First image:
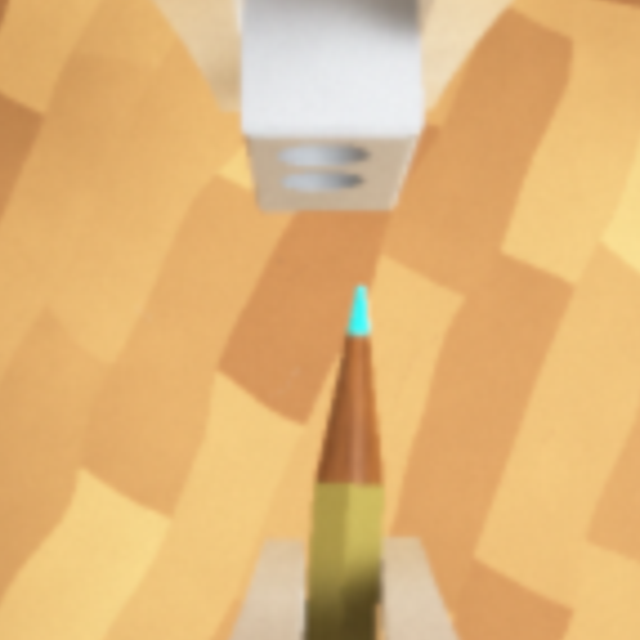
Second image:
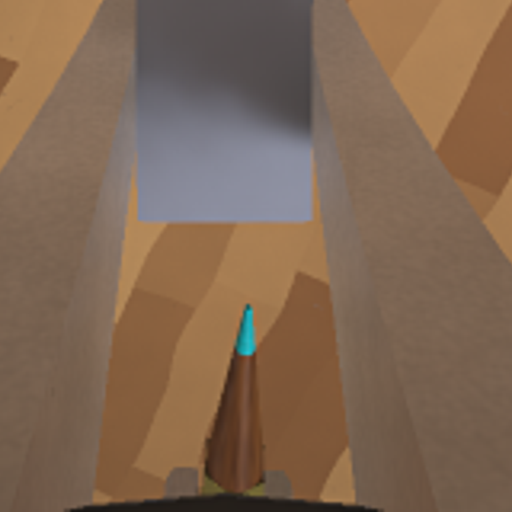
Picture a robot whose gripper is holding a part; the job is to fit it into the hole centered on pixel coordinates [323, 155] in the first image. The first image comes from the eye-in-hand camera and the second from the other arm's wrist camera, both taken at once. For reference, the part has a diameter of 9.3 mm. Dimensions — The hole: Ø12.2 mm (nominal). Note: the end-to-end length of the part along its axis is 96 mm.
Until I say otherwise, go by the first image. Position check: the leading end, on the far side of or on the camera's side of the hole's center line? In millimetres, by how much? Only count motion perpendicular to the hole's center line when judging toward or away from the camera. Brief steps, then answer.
The first image: leading end at (360, 287), hole at (323, 155)
The second image: leading end at (248, 307), hole at (217, 161)
Let g be the gap along the axis, d the offset away from the first image's camera, and s the offset to the right in the first image
s ≈ 4.4 mm
In the first image it looks 15.8 mm out along the axis: 0.97 g + 0.23 d = 15.8
In the second image it looks 16.3 mm out along the axis: 0.79 g - 0.61 d + 0.02 s = 16.3
Solving: g = 17.3 mm, d = -4.2 mm
=> Camera's side, 4.2 mm
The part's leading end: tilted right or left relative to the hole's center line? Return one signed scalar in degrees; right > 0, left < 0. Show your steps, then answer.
Leading end at (360, 287)
30 mm back along its center line: (344, 559)
If it were straight, that would be at (366, 560)
The difference has a component of 21.8 px left
At about 8.91 px/mm, that's 21.8 / 8.91 = 2.4 mm
Its rear end leans asin(2.4 / 30) = 5° that way, so its leading end points right
=> 5
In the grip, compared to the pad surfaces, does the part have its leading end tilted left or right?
Right
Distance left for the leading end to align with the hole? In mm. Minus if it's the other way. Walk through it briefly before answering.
Leading end at (360, 287), hole at (323, 155)
Gap along the axis ≈ 17.3 mm
Pushed straight in, it lands at (357, 147)
Its miss has a component of 34.1 px right
Scale that way ≈ 7.84 px/mm
Offset = 34.1 / 7.84 = 4.3 mm
=> 4.3
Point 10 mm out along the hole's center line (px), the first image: (324, 233)
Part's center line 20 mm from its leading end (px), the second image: (236, 445)
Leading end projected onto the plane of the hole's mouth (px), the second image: (248, 186)
